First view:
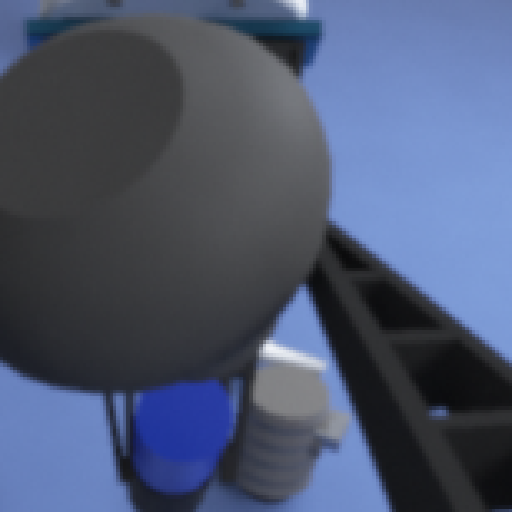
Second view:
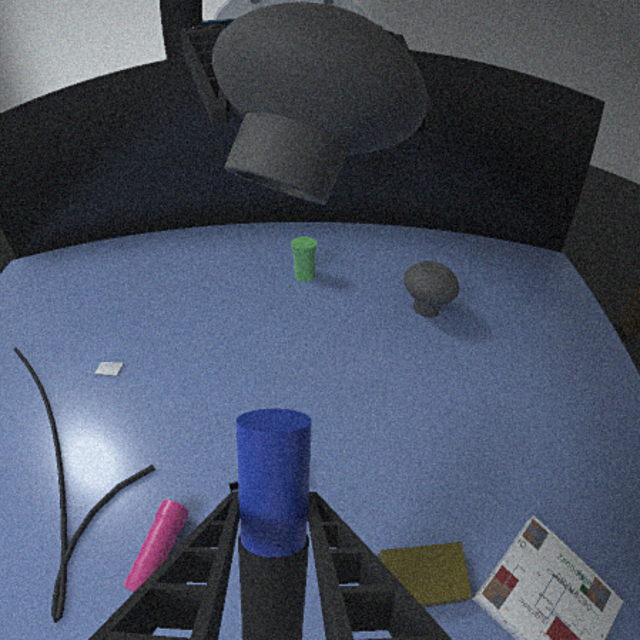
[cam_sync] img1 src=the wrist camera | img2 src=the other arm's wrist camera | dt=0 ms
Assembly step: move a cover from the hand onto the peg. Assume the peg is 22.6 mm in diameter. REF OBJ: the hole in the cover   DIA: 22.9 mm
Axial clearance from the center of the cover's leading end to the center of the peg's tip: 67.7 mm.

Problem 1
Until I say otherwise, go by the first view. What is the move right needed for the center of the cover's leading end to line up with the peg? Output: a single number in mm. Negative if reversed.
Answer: 1.4

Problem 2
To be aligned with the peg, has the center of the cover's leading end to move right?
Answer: yes

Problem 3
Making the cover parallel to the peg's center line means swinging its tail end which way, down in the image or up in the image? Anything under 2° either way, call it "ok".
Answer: down

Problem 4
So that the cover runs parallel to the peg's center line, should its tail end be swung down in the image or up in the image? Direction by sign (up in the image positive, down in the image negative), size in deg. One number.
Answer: -8

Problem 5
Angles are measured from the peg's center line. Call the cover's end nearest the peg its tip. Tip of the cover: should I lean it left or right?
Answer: Left.
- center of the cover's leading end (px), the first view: (200, 305)
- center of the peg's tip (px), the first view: (184, 415)
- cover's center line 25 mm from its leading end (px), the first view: (148, 229)
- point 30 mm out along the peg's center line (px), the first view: (193, 379)
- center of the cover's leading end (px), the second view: (275, 185)
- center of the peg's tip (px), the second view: (273, 419)
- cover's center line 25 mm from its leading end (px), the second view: (307, 107)
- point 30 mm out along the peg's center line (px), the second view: (272, 318)
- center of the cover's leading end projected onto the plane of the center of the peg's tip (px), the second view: (278, 421)
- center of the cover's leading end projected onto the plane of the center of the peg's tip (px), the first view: (178, 408)
